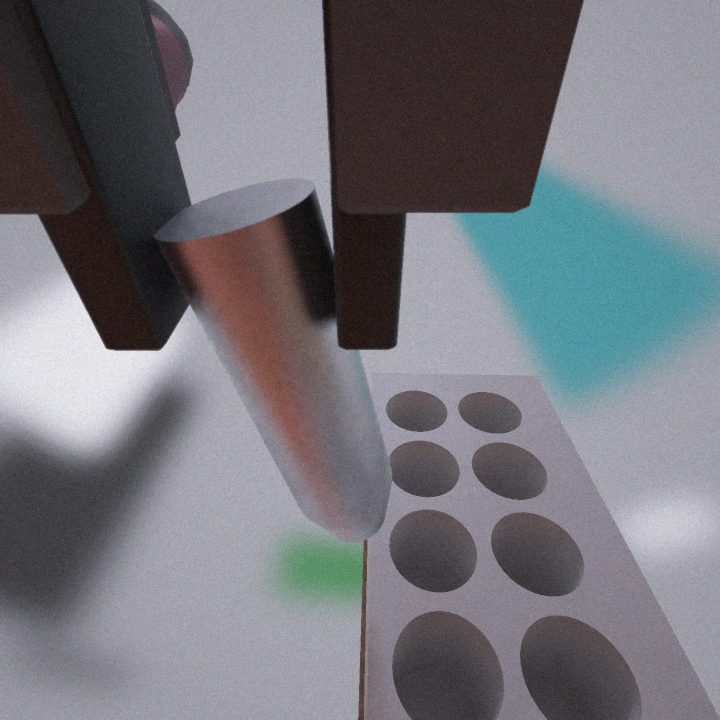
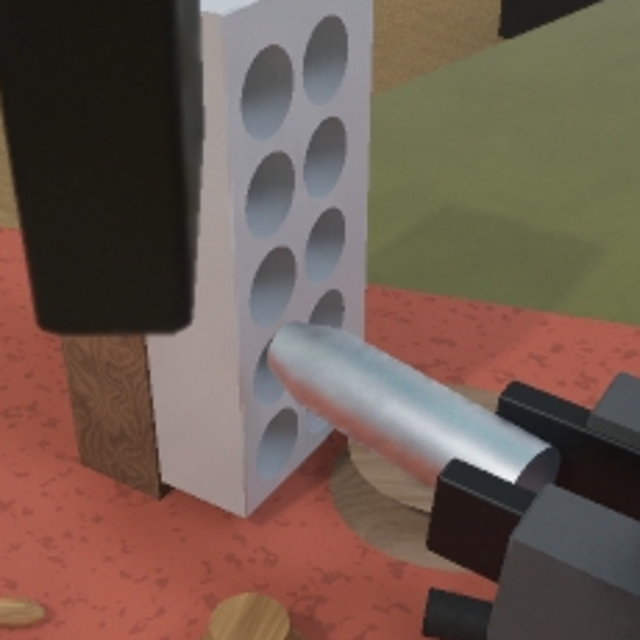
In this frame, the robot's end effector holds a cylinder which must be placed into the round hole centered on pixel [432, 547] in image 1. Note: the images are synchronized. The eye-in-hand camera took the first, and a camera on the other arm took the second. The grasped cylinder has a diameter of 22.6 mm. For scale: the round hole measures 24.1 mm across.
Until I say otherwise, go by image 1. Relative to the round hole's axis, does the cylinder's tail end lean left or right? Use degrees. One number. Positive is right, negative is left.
-12
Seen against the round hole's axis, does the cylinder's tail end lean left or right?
left
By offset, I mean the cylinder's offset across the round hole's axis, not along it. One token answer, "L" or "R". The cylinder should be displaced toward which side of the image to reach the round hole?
R
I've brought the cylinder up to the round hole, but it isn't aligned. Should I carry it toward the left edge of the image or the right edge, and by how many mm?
The right edge, 20.5 mm
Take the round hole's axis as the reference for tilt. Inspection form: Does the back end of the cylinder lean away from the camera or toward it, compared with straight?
The back end leans 4° toward the camera.
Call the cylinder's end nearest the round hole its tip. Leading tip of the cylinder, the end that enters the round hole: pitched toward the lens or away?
Away
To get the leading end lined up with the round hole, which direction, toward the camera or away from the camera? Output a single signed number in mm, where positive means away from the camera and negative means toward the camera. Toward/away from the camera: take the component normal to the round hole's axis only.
+4.8
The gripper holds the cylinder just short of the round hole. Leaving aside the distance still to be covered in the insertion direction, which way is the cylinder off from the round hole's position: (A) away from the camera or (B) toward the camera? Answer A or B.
B
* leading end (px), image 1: (356, 513)
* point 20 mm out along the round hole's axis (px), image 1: (440, 502)
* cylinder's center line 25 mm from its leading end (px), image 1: (330, 448)
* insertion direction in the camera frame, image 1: [0.00, 0.82, 0.57]
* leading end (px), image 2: (286, 347)
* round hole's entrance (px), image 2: (273, 287)
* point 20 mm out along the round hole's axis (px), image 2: (334, 305)
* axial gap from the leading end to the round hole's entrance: 18.0 mm
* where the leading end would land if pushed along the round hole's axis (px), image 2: (231, 328)
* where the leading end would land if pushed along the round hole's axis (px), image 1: (357, 553)
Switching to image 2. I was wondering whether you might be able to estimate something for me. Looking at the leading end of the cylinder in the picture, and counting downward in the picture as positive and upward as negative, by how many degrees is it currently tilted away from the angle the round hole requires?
-10°
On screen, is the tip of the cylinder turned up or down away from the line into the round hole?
up
